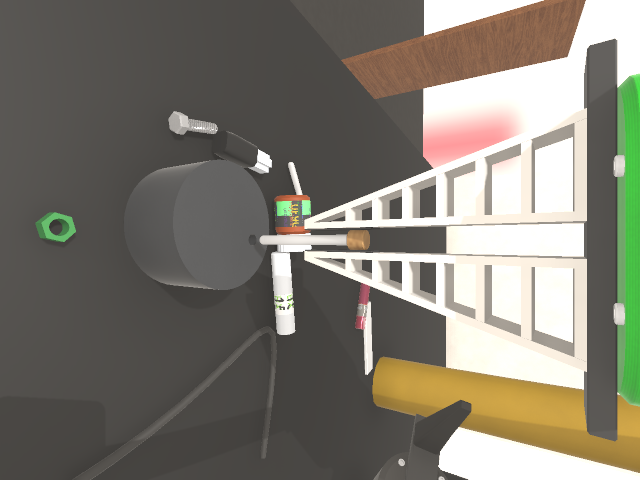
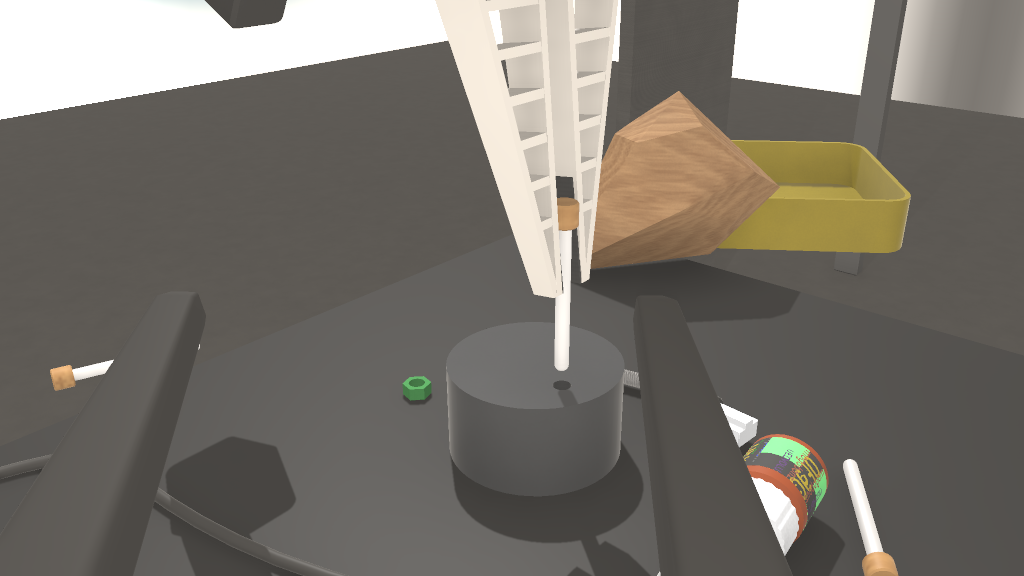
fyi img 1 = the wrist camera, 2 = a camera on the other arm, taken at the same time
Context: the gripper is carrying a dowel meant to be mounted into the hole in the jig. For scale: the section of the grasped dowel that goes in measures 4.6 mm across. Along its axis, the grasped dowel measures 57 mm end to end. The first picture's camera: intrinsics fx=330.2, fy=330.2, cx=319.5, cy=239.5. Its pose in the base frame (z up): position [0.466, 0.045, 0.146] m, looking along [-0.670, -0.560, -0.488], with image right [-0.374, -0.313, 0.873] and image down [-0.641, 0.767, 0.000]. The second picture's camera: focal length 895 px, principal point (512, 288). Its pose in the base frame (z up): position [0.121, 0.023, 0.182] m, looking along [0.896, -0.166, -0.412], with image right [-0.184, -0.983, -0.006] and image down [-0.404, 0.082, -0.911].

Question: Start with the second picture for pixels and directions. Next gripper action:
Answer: It's lined up and straight, so slide it straight in.
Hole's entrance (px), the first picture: (252, 239)
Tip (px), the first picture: (260, 239)
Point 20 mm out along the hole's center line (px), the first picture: (284, 239)
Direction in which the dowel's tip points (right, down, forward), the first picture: [-0.87, 0.00, 0.49]
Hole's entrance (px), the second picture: (561, 385)
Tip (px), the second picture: (561, 370)
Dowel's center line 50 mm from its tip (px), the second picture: (564, 223)
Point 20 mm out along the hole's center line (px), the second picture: (563, 330)
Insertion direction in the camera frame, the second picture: [0.01, 0.91, 0.41]
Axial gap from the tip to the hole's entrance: 5.5 mm
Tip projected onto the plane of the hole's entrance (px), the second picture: (561, 385)
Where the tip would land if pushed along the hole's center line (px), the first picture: (252, 239)
